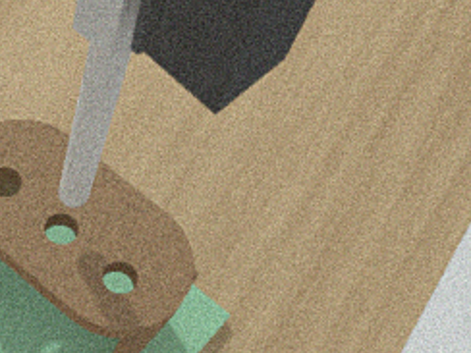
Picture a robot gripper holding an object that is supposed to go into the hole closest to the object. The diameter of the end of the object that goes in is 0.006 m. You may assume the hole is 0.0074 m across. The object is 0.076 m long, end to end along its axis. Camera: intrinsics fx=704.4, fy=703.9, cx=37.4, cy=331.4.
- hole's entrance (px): [61, 228]
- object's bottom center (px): [73, 193]
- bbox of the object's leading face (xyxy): [58, 180, 88, 207]
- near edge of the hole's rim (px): [58, 244]
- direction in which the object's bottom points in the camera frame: [-0.07, 0.29, 0.95]
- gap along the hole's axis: 12.2 mm
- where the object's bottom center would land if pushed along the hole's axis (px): [68, 222]
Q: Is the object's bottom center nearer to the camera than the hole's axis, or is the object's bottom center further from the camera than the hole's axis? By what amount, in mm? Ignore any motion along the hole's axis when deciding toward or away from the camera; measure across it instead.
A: 1.7 mm further
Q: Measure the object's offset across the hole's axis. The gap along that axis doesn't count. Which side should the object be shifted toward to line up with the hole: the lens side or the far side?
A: the lens side
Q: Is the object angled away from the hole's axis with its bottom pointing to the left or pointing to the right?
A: left
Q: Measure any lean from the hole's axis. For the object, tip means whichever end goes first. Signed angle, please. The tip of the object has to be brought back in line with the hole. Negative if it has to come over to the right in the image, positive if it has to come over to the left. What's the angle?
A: -2°
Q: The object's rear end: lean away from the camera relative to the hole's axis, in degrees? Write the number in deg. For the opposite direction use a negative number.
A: -2
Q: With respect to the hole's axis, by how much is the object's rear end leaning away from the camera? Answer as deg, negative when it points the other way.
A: -2
